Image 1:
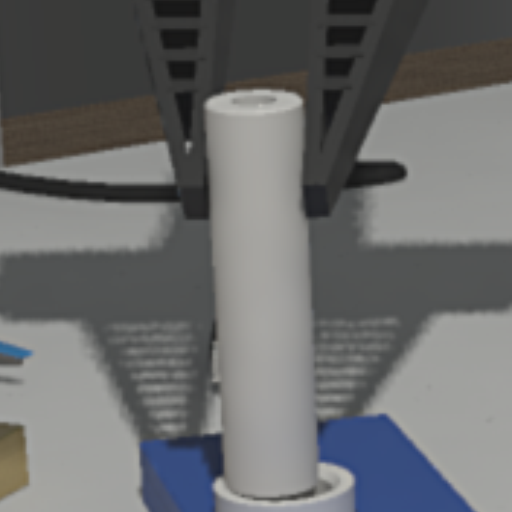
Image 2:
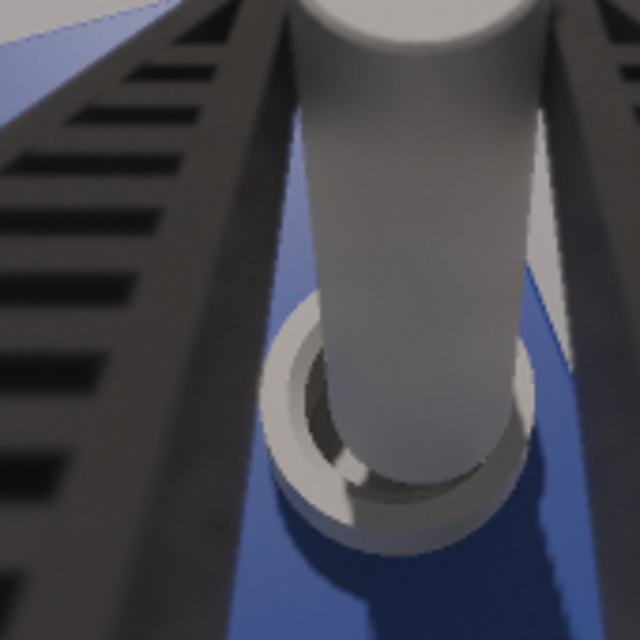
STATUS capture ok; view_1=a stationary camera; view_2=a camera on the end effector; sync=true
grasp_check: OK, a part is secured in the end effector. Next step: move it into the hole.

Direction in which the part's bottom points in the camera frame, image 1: [0.04, 0.94, 0.35]
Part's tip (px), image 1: [272, 481]
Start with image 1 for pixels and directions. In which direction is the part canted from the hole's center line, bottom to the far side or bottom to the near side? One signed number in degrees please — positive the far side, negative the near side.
+1
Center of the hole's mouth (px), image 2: [397, 391]
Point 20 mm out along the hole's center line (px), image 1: [278, 388]
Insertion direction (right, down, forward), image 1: [0.04, 0.94, 0.33]
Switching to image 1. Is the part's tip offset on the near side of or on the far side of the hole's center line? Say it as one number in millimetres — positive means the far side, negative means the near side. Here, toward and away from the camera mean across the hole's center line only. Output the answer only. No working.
0
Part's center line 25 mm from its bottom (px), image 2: [420, 281]
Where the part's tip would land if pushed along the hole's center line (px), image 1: [272, 482]
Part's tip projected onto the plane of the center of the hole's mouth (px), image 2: [420, 392]
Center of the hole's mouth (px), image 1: [283, 482]
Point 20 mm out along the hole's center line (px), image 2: [397, 310]
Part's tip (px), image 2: [420, 391]
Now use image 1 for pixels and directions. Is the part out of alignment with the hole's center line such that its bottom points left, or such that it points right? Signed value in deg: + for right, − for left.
0
